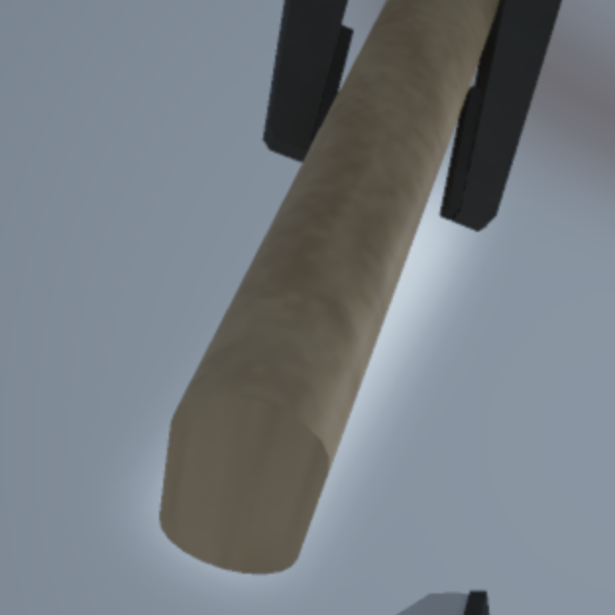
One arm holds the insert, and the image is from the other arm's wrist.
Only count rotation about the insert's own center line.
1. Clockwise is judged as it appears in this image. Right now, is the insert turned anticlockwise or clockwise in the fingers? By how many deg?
7.8° anticlockwise
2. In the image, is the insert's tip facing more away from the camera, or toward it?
toward
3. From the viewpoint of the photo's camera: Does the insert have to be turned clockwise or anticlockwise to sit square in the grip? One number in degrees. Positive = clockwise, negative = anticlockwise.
7.8
